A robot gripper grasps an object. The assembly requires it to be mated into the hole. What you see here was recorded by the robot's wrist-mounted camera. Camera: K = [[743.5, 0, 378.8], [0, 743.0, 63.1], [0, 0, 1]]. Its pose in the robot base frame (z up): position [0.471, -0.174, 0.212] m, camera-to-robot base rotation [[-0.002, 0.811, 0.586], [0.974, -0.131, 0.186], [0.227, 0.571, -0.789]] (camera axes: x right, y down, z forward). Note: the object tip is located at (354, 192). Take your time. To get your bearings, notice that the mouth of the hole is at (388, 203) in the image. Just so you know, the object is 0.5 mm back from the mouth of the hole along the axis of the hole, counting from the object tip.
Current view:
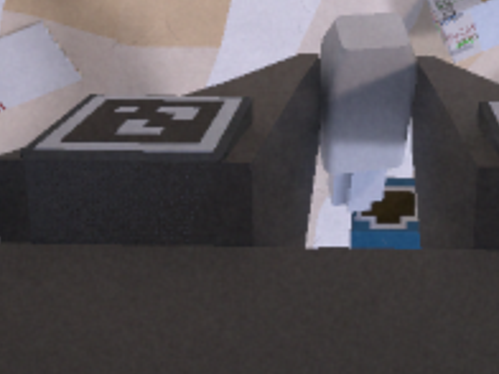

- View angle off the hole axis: 38°
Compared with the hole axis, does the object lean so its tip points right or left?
Left
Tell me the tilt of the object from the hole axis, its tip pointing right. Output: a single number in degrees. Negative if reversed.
-4
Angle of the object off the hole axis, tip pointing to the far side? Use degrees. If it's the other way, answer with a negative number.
0
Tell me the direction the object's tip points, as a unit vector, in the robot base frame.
[0.99, -0.07, -0.11]
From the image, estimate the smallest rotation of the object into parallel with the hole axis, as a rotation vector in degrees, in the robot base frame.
[0, -1, 4]
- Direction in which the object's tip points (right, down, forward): [-0.09, 0.75, 0.66]
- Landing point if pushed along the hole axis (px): (354, 194)
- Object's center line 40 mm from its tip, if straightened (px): (355, 62)
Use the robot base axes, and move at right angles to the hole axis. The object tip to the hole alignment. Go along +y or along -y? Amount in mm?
+y, 7 mm
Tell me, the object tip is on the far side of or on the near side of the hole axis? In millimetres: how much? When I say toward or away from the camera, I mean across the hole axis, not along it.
Far side, 2 mm
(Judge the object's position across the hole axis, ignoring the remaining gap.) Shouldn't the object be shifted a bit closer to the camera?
Yes
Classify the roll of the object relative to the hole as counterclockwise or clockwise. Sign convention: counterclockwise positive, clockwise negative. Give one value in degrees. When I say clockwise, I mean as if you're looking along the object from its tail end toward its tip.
12
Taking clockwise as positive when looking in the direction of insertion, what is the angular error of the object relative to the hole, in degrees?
-12°
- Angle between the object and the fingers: 64°
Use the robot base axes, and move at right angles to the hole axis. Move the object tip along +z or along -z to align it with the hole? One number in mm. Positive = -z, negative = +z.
-4
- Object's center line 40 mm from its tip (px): (368, 62)
